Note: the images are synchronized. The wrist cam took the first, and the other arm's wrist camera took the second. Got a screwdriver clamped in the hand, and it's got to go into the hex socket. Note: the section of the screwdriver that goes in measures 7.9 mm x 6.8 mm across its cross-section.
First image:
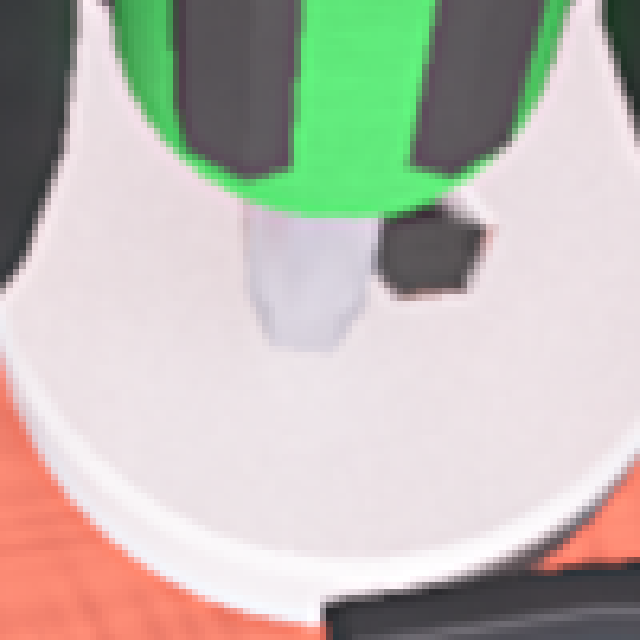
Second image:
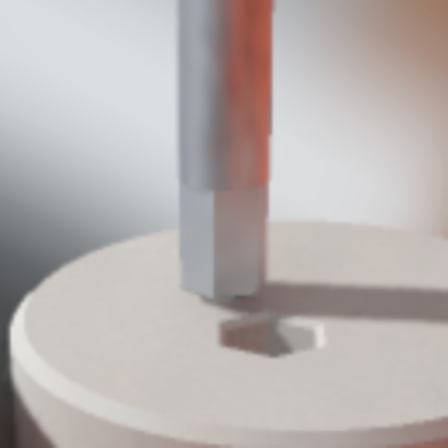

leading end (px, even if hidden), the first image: (306, 302)
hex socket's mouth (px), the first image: (424, 233)
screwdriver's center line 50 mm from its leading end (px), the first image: (331, 40)
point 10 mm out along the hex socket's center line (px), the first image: (433, 187)
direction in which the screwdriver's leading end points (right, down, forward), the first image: [0.01, 0.40, 0.92]
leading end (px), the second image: (223, 287)
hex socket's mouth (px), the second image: (271, 333)
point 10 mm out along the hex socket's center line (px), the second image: (273, 218)
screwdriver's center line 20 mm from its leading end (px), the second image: (224, 59)
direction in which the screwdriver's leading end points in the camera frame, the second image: [0.00, 0.91, 0.41]
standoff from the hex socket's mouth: 0.8 mm
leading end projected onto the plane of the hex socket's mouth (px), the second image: (223, 295)
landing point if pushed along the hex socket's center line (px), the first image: (305, 305)

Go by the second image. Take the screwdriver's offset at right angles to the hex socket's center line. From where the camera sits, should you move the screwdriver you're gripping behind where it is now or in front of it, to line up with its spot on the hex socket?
In front

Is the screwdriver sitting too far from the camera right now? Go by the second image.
Yes

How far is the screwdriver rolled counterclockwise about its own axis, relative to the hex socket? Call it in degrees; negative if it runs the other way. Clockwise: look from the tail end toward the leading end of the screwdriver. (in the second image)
-14

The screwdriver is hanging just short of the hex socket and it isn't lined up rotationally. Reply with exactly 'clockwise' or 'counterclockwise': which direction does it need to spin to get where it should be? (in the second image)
counterclockwise

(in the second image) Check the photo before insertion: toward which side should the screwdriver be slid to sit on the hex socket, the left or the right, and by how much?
The right, 4.1 mm

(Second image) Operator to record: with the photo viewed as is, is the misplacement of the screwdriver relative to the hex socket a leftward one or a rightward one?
Leftward

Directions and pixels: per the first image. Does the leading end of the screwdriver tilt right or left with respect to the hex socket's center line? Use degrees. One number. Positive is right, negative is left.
0

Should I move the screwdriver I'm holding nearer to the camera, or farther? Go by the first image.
I should move it farther.

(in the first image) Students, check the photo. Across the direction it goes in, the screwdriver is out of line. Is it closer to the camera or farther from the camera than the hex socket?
Closer
